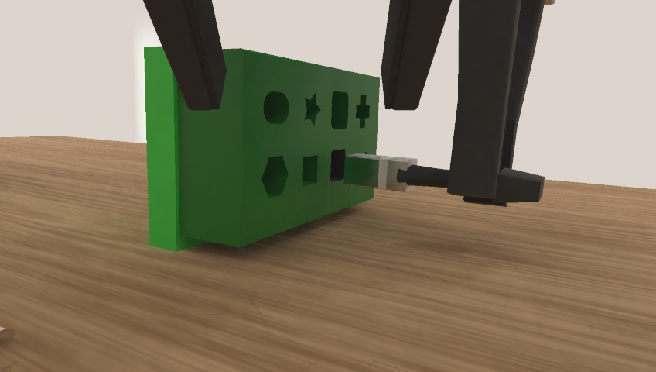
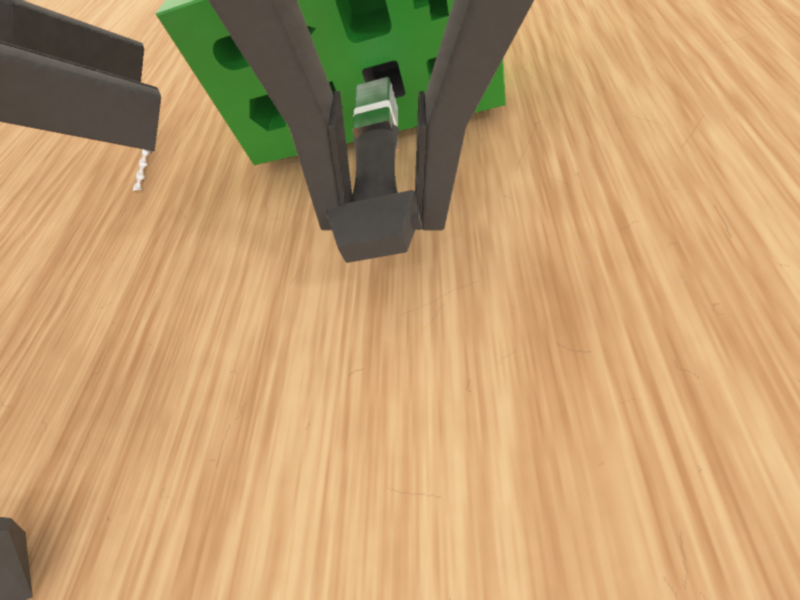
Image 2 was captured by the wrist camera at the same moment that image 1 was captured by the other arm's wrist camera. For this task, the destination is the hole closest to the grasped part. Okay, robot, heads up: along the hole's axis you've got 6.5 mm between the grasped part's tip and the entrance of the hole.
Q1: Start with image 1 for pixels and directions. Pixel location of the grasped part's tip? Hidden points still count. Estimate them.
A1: (350, 168)
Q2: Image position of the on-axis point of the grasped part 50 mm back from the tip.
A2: (489, 183)
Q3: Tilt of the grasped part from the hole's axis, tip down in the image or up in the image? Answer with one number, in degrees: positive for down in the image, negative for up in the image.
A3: -1
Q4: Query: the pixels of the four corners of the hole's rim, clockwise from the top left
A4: (331, 150), (345, 148), (344, 179), (330, 182)
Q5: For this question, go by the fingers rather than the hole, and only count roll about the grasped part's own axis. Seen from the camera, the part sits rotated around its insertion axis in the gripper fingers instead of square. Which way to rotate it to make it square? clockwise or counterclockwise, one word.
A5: clockwise
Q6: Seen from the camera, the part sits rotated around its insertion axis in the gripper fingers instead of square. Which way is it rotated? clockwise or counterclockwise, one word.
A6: counterclockwise
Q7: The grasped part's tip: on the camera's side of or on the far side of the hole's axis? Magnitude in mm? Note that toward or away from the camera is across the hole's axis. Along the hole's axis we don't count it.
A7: Camera's side, 2.3 mm
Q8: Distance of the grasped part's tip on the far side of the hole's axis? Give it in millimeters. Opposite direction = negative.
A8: -2.3
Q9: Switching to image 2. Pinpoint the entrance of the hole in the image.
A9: (384, 82)
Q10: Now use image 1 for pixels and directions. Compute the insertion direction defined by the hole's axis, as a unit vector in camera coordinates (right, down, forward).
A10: [-0.87, -0.10, 0.47]
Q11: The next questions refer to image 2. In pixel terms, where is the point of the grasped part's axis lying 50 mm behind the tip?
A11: (374, 203)
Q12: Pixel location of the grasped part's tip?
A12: (377, 96)
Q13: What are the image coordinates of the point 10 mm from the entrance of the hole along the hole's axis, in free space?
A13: (383, 99)
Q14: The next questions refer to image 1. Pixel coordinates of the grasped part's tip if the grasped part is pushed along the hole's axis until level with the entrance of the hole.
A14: (335, 167)
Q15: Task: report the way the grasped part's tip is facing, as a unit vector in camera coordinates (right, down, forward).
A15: [-0.88, -0.11, 0.47]
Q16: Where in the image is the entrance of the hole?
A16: (338, 165)
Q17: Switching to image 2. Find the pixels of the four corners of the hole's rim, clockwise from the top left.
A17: (360, 69), (397, 59), (406, 95), (372, 104)
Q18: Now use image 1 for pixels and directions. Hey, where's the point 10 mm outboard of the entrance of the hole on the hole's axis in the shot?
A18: (361, 167)
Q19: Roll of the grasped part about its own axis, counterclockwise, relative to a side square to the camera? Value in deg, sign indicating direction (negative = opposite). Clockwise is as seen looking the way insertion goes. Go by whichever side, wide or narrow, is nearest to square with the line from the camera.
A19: 7
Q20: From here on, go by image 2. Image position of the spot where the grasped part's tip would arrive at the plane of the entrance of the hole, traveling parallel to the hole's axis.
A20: (377, 86)
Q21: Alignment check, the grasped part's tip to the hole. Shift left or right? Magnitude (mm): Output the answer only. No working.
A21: Right, 2.1 mm
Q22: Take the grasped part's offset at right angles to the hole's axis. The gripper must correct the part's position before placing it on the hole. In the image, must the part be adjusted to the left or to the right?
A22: To the right
